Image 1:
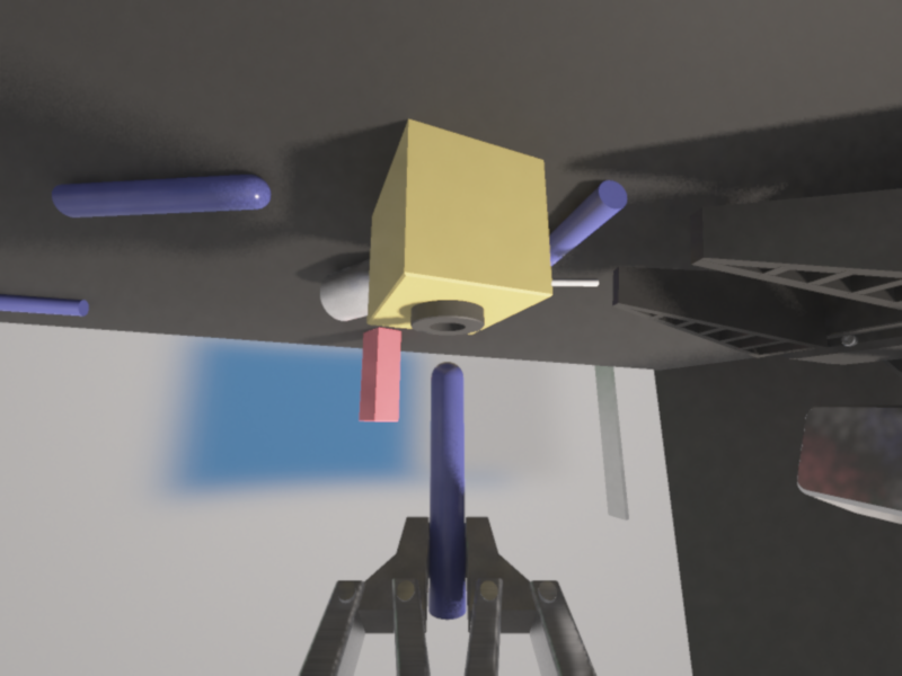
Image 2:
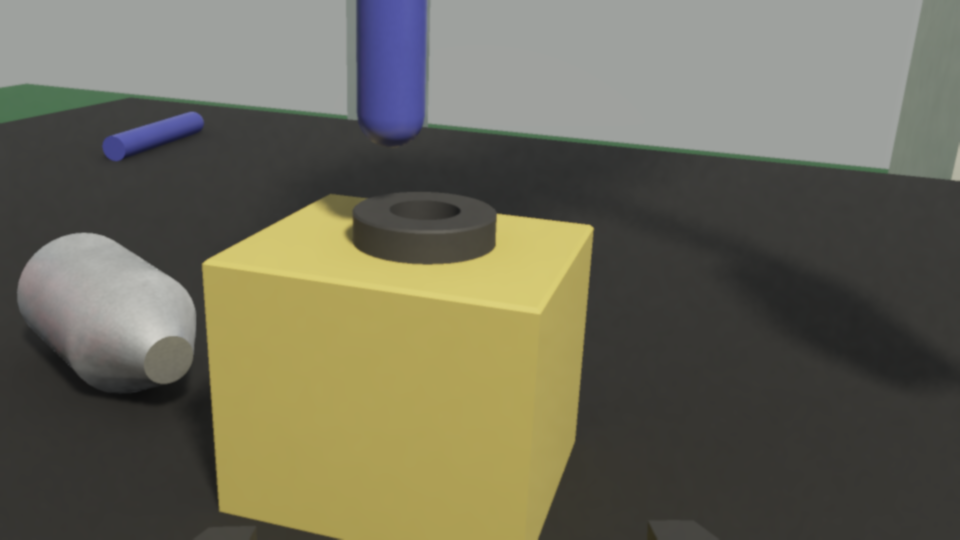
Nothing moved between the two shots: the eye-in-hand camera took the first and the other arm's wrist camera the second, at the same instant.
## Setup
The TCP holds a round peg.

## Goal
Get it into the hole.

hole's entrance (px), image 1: (447, 327)
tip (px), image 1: (447, 361)
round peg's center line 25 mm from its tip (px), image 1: (447, 435)
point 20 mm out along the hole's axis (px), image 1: (447, 386)
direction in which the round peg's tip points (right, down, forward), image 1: [0.00, -0.97, 0.23]
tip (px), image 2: (390, 146)
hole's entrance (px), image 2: (425, 209)
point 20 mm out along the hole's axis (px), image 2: (427, 94)
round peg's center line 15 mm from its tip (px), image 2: (391, 56)
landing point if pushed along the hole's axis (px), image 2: (390, 209)
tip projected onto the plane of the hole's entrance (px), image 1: (447, 331)

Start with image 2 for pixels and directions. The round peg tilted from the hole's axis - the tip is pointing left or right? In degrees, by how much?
0 deg

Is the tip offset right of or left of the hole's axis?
left

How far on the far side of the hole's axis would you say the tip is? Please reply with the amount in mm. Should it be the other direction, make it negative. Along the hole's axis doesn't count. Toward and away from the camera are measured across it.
0.0
